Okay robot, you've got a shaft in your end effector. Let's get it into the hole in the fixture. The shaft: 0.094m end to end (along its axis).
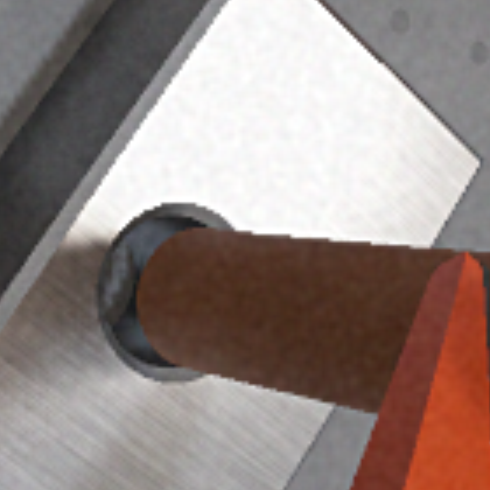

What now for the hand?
It's lined up and straight, so guide it straight in.
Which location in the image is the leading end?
x=200, y=298
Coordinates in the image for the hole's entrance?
x=179, y=292
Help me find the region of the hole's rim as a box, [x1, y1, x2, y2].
[109, 215, 245, 369]
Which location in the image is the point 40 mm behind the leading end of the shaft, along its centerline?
x=373, y=327
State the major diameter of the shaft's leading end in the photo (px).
142 px
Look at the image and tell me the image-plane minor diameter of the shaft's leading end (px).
123 px
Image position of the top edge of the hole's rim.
x=191, y=216
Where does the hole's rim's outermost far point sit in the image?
x=244, y=303
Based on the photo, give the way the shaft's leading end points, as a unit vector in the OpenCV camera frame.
[-0.58, 0.02, 0.81]
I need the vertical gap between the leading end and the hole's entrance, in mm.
6.3 mm
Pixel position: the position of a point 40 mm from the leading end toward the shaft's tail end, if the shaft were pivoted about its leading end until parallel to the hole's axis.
x=372, y=326
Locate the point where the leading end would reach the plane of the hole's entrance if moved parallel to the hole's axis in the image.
x=177, y=294
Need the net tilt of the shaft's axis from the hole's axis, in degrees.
0°
